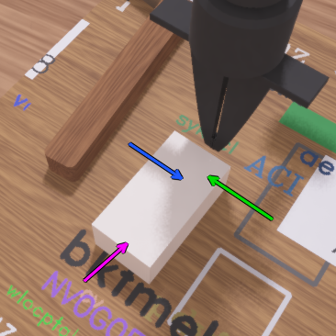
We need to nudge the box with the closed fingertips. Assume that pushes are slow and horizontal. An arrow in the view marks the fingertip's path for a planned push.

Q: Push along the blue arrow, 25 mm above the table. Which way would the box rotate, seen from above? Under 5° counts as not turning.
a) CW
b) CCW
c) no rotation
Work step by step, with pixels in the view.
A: The push goes from (130, 144) to (180, 177).
In the view, it goes mostly right.
The center of mass is at (162, 205).
The push's line passes above the center of mass.
Pushing right, above the center of mass, turns it clockwise.
Answer: a
